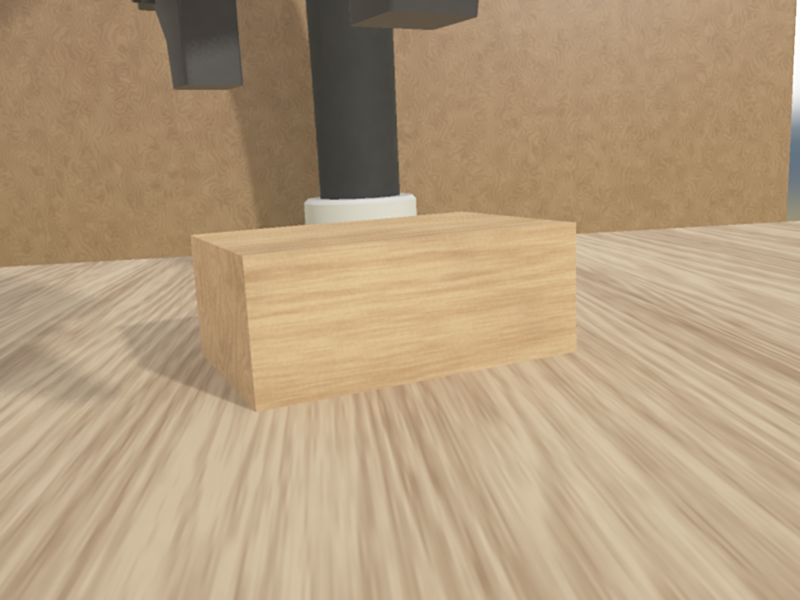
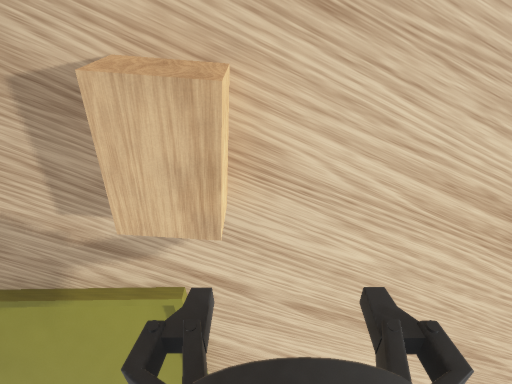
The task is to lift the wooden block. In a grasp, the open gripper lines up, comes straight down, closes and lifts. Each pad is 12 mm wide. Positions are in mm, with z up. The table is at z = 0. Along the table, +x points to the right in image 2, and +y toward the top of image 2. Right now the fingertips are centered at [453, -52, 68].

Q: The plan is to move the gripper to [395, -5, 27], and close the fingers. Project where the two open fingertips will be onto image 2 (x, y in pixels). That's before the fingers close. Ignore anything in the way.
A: [100, 163] and [238, 162]

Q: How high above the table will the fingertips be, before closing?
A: 27 mm

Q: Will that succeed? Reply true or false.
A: true
